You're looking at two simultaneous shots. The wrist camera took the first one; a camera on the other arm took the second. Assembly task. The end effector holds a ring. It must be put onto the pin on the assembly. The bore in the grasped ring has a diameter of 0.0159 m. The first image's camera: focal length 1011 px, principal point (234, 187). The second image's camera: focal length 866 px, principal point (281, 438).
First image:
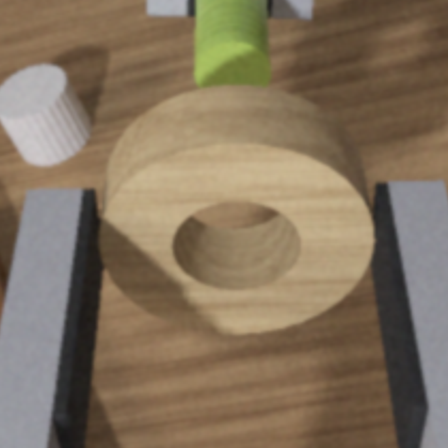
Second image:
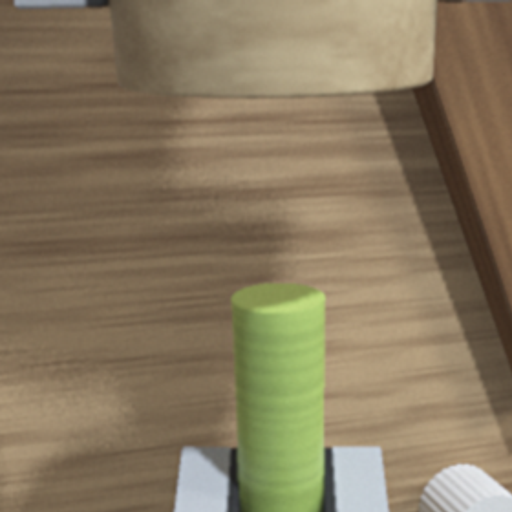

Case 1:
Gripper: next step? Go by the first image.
It's lined up and straight, so guide it straight on.
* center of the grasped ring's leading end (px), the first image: (235, 186)
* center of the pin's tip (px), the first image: (232, 73)
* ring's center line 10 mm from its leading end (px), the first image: (236, 241)
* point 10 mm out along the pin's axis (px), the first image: (233, 116)
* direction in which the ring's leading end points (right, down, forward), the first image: [-0.01, -0.69, 0.73]
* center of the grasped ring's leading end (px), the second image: (274, 80)
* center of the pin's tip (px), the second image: (278, 297)
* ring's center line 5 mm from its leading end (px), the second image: (274, 29)
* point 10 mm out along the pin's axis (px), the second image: (276, 214)
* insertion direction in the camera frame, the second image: [0.01, 0.89, 0.46]
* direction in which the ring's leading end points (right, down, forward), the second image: [0.01, 0.89, 0.46]
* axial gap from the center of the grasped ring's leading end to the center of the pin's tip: 24.4 mm
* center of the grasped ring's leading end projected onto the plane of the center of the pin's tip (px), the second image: (278, 297)
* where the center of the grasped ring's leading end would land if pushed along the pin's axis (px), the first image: (232, 73)
